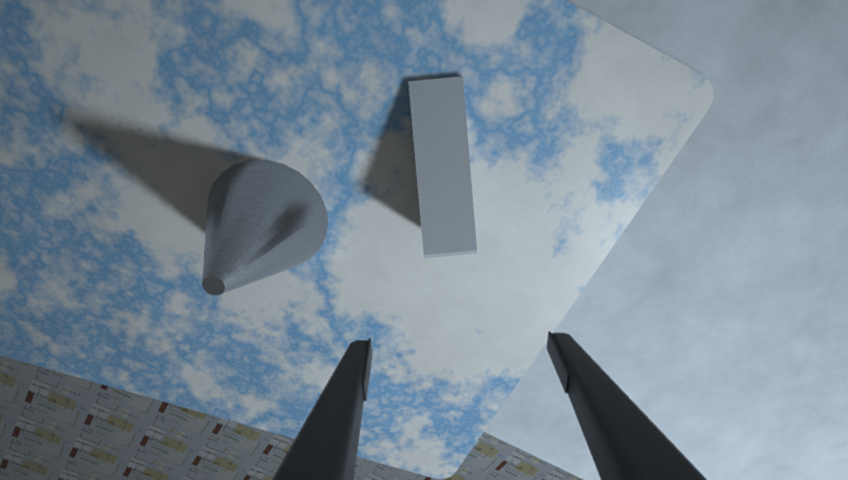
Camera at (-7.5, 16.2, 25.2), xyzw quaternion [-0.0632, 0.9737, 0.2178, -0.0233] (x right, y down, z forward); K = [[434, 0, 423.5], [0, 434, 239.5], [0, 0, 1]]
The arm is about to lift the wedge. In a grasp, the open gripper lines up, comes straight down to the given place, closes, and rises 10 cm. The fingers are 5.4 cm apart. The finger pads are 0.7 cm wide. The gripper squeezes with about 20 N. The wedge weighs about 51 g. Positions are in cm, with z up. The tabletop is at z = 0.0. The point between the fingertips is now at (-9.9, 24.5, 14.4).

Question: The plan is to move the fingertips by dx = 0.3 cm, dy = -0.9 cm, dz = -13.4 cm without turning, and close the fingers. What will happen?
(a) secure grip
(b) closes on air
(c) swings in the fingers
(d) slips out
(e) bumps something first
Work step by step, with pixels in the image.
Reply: Open fingertips: (388, 183) and (482, 180)
Their height above the table: 1.0 cm
Way in: clear.
The fingers overlap it by 1.8 cm from their tips.
Width at the pads: 2.9 cm
Once gripped, the pads press on it head-on.
Weight: about 51 g
Center of mass: (443, 186), 0.2 cm horizontally from the middle of where it's gripped
The pads can hold that.
Answer: a

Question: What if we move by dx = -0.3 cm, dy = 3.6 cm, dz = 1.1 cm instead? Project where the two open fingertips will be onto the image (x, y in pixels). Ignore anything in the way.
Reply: (369, 458) and (537, 451)

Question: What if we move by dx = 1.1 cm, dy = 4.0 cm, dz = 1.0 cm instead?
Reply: (324, 460) and (490, 453)
